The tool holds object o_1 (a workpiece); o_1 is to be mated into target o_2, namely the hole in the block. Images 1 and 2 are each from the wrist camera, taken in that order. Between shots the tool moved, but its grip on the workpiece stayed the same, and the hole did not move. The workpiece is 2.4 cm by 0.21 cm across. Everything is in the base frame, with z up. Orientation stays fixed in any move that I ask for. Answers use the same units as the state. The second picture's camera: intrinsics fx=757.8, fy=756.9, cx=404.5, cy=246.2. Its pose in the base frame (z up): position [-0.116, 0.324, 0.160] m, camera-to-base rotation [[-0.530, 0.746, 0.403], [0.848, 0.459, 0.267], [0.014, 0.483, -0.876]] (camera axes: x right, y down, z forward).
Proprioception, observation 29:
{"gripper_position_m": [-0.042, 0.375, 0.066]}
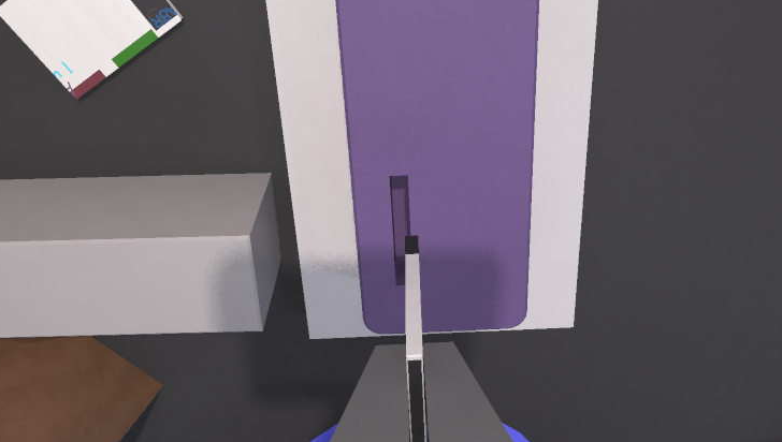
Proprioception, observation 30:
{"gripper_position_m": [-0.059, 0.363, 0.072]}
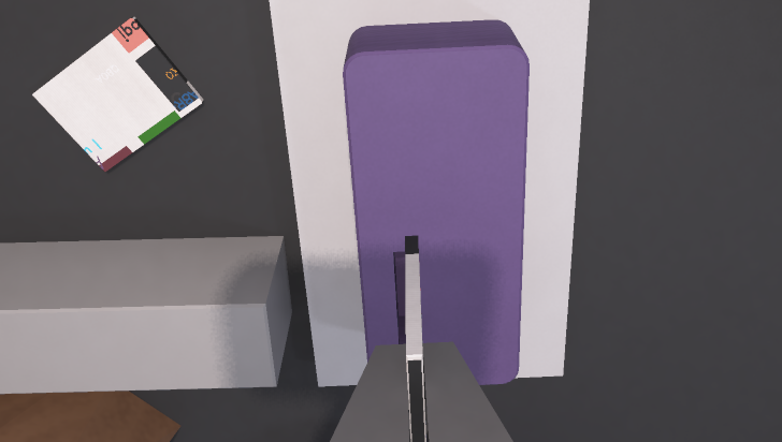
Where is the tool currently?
[-0.059, 0.363, 0.072]
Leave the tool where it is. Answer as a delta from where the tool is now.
[0.000, 0.000, 0.000]
